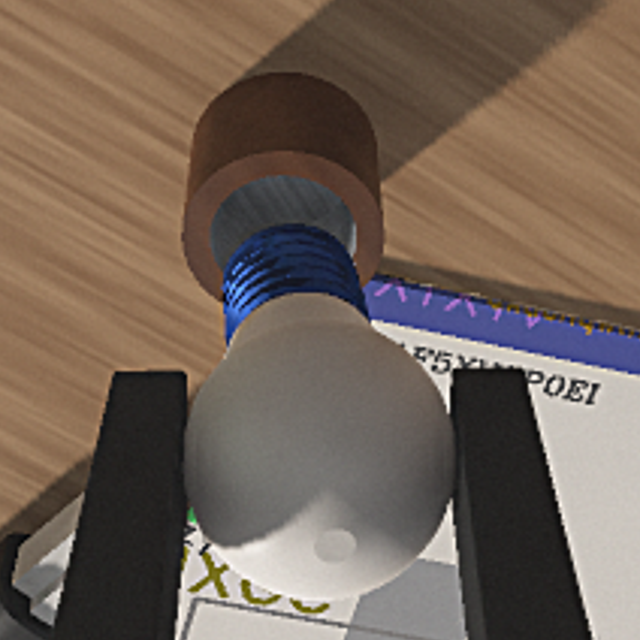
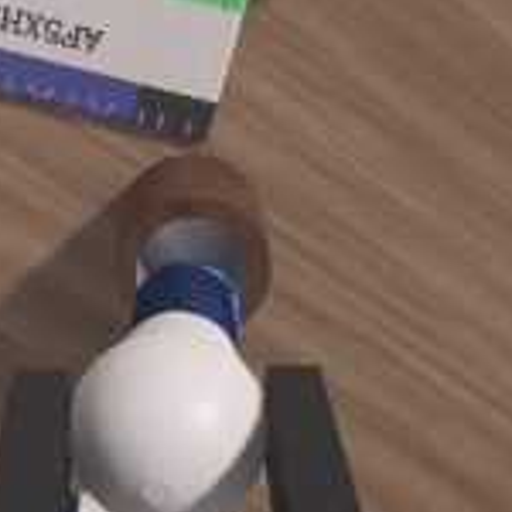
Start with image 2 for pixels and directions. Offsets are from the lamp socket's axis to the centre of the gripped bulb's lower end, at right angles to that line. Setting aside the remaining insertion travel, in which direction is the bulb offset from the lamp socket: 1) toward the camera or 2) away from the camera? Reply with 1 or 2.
2
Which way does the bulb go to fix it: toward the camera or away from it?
Toward the camera, 0.8 mm.
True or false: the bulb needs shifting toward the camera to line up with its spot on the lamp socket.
True
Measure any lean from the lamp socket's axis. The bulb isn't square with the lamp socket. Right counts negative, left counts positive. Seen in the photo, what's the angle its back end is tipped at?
5°
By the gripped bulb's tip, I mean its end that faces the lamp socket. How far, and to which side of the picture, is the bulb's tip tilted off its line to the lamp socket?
5° to the right
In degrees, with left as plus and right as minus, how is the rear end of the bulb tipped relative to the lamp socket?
+5°
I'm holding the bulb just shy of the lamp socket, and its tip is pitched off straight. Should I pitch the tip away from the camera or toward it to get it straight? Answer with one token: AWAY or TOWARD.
AWAY
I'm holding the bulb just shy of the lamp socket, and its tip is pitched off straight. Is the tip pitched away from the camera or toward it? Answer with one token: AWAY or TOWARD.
TOWARD
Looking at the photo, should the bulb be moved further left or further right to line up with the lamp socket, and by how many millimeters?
Further right, 0.7 mm
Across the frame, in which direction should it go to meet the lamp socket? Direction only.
right
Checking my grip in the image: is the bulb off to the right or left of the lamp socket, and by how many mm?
Left, 0.7 mm
